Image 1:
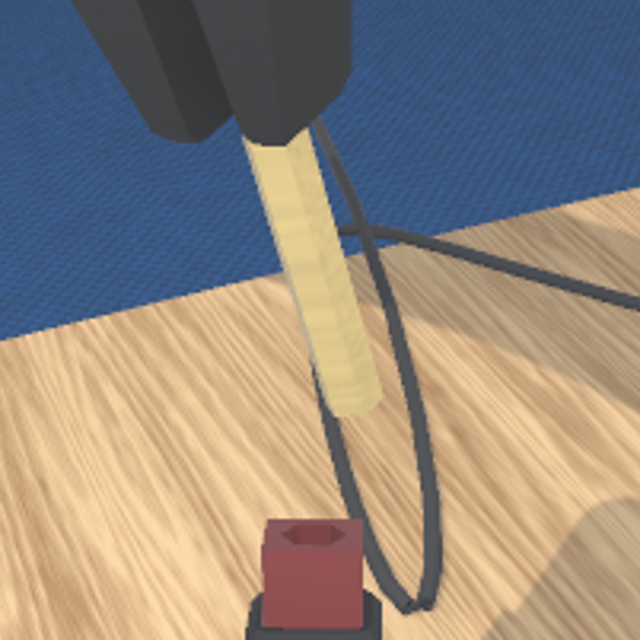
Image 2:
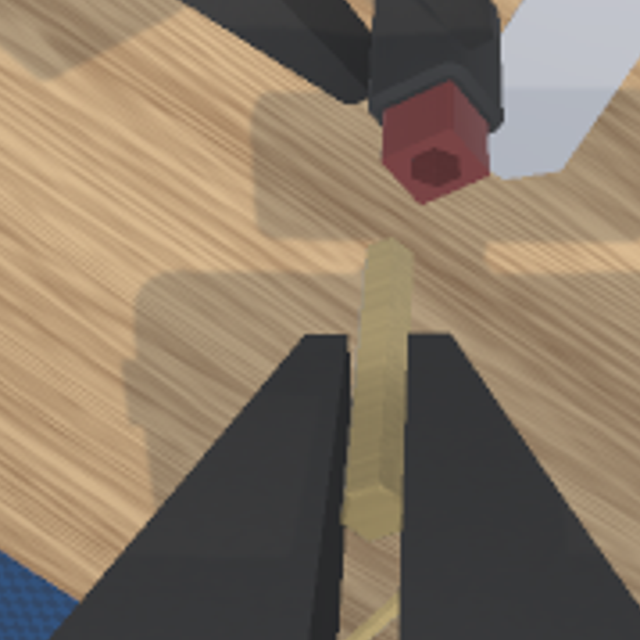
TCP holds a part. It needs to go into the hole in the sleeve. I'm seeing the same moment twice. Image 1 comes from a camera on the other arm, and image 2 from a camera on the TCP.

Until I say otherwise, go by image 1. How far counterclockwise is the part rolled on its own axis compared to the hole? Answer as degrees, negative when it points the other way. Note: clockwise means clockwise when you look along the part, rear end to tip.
-12

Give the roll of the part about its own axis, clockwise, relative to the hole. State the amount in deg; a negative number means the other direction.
12

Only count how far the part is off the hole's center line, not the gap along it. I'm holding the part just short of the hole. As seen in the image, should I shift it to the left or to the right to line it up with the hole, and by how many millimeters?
To the left, 3.3 mm

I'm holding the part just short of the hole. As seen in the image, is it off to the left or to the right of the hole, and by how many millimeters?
To the right, 3.3 mm

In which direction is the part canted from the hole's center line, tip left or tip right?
Right

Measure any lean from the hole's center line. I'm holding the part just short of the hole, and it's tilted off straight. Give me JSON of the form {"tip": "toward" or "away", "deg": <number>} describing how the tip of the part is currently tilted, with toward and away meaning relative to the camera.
{"tip": "away", "deg": 21}

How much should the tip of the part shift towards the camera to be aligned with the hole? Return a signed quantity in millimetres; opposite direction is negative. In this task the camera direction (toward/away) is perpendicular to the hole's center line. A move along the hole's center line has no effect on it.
-2.4

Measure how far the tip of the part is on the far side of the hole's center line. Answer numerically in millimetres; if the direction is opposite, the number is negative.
-2.4
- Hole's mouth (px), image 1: (313, 534)
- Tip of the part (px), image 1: (355, 402)
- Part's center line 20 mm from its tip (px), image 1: (285, 169)
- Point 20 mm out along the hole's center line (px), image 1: (310, 284)
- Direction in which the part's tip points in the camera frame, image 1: [0.23, 0.81, 0.54]
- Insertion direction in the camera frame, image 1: [0.00, 0.98, 0.22]
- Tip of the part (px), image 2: (388, 259)
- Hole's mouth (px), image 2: (435, 167)
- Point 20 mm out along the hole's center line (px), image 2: (434, 337)
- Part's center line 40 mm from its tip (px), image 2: (374, 510)
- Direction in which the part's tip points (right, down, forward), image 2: [-0.03, -0.23, 0.97]
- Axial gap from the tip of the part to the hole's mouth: 11.5 mm
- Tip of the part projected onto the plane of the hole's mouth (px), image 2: (391, 166)
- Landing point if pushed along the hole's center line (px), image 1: (355, 545)
